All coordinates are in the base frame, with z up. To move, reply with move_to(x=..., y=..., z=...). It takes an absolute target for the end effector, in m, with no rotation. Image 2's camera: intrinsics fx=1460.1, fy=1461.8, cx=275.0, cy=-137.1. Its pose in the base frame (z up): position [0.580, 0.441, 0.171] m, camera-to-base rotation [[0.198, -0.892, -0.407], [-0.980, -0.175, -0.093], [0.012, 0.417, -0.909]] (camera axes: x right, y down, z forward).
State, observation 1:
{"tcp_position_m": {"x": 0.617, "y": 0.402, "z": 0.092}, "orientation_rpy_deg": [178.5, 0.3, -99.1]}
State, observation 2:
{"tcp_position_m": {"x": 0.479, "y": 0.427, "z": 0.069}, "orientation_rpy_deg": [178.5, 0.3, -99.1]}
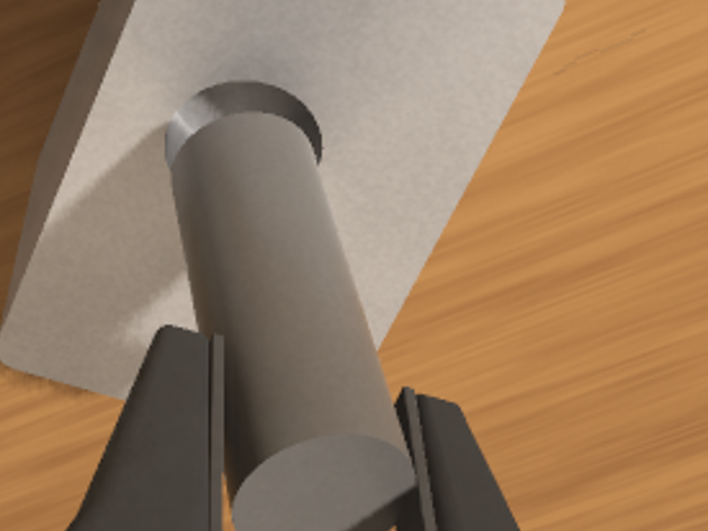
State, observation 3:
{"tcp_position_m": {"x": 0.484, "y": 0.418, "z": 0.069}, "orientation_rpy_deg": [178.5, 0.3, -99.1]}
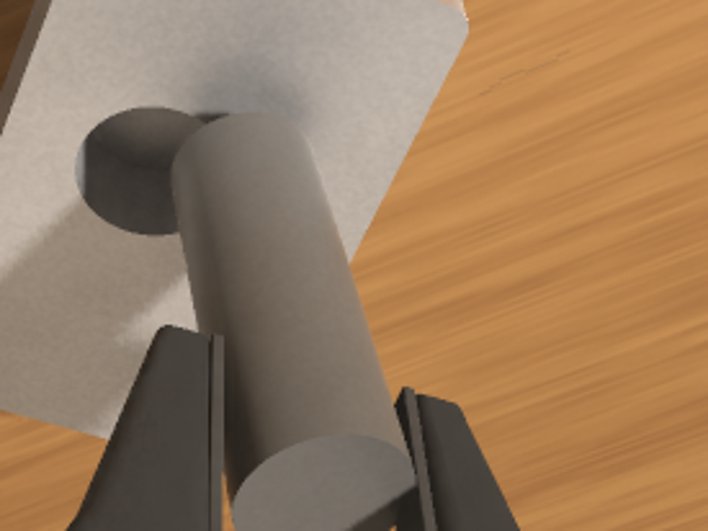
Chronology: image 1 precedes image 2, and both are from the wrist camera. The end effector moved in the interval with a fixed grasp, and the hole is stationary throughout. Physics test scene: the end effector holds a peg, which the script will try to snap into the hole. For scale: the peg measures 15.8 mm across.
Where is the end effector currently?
{"x": 0.484, "y": 0.418, "z": 0.069}

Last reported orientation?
[178.5, 0.3, -99.1]

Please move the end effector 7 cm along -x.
move_to(x=0.414, y=0.418, z=0.069)
